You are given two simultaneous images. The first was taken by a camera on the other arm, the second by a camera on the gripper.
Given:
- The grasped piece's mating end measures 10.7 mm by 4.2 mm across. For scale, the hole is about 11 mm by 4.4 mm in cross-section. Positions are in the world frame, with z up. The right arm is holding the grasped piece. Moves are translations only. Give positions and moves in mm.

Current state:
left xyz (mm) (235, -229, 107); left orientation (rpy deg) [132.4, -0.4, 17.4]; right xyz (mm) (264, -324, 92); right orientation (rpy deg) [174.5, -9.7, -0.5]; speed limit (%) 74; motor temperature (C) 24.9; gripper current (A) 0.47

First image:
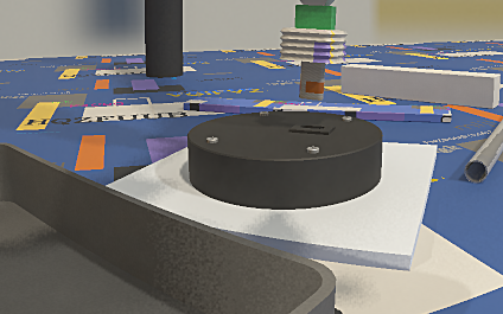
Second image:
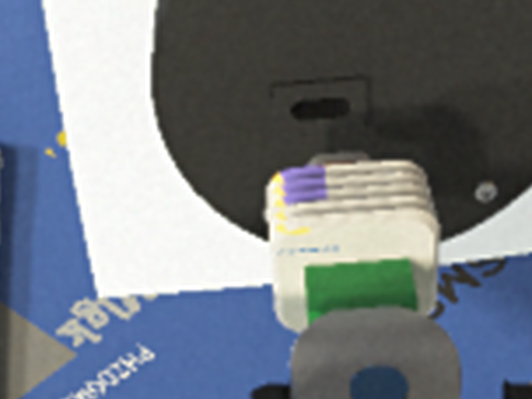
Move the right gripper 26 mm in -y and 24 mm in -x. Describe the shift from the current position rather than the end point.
(-24, -26, 0)
